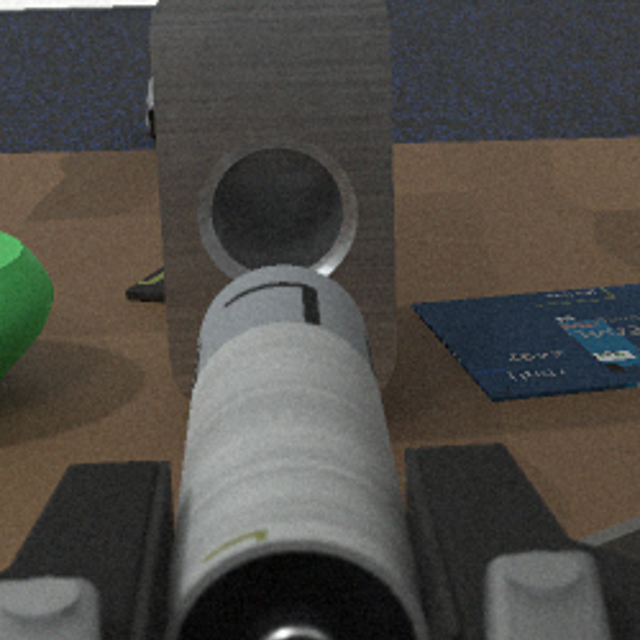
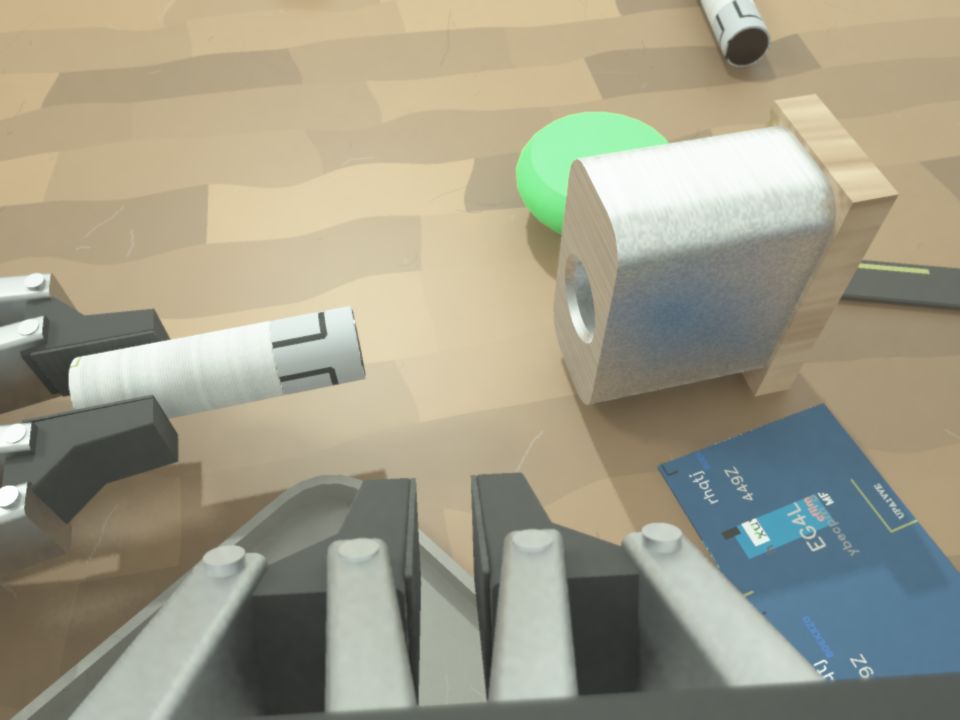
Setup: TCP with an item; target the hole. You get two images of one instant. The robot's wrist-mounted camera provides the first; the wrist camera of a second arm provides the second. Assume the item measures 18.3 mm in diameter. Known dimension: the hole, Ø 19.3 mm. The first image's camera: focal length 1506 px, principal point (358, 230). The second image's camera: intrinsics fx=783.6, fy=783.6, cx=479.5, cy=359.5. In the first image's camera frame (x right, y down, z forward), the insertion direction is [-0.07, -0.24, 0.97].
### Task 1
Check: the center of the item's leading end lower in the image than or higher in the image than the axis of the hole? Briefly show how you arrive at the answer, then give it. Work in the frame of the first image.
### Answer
Tip at (283, 345), hole at (277, 215)
Gap along the axis ≈ 56.6 mm
Pushed straight in, it lands at (276, 221)
Its miss has a component of 6.2 px toward the bottom of the picture
Scale that way ≈ 6.71 px/mm
Offset = 6.2 / 6.71 = 0.9 mm
So: Lower

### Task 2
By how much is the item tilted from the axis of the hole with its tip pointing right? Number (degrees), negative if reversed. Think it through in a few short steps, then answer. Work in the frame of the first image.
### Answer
Tip at (283, 345)
50 mm back along its center line: (292, 559)
If it were straight, that would be at (294, 551)
The difference has a component of 2.5 px left
At about 13.09 px/mm, that's 2.5 / 13.09 = 0.2 mm
Its rear end leans asin(0.2 / 50) = 0° that way
So: 0
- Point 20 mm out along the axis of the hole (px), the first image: (279, 250)
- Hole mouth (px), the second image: (579, 298)
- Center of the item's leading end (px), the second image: (359, 342)
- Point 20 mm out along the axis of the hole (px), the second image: (503, 313)
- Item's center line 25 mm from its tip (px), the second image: (256, 362)
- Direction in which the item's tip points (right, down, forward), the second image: [0.97, -0.20, 0.13]
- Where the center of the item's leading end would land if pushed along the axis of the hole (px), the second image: (578, 300)

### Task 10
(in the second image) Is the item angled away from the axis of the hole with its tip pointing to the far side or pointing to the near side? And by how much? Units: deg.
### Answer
1° to the near side
